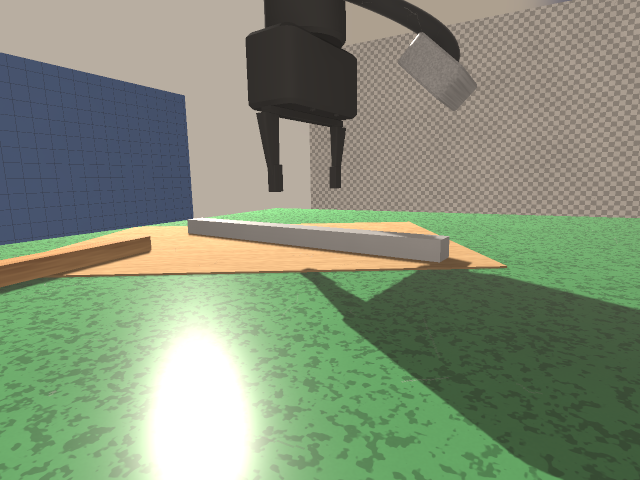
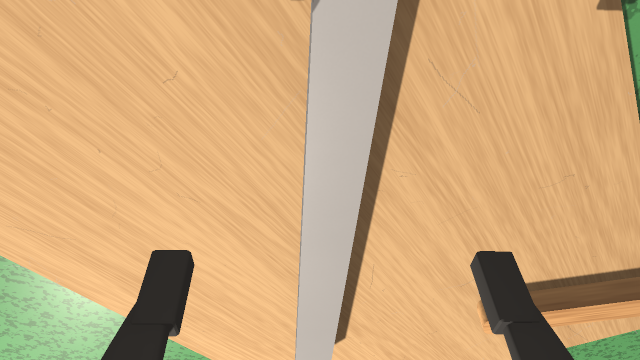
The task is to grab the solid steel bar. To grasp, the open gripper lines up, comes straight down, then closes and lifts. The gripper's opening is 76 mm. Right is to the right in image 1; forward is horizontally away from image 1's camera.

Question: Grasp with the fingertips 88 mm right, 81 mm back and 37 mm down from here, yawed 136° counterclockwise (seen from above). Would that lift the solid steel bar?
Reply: No
